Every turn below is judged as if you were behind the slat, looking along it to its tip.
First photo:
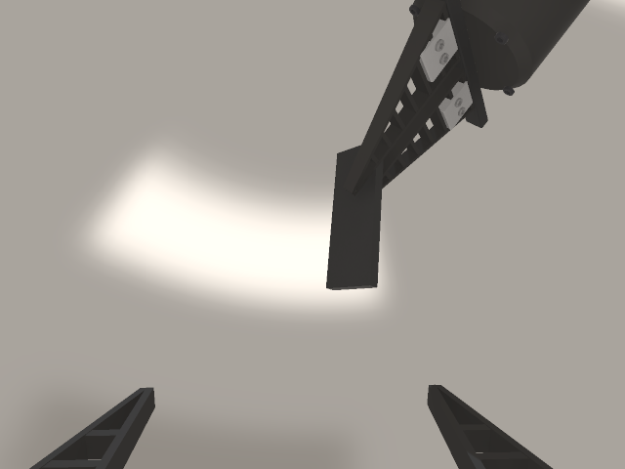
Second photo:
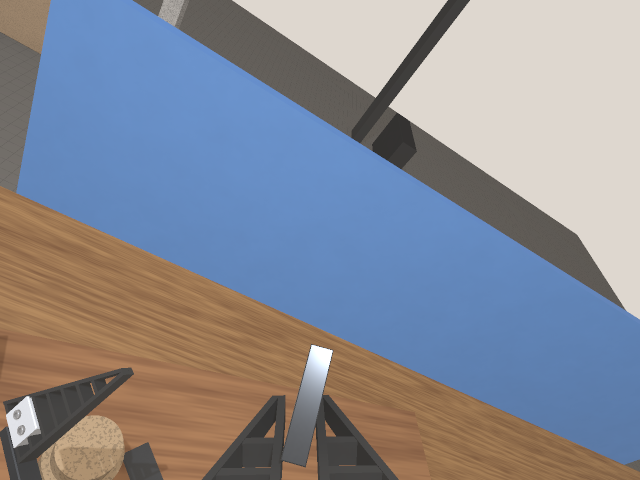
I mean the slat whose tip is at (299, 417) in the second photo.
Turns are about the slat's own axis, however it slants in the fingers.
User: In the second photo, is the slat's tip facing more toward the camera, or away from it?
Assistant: Away
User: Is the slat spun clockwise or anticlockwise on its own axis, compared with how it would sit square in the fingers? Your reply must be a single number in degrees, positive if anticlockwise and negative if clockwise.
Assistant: -14.9
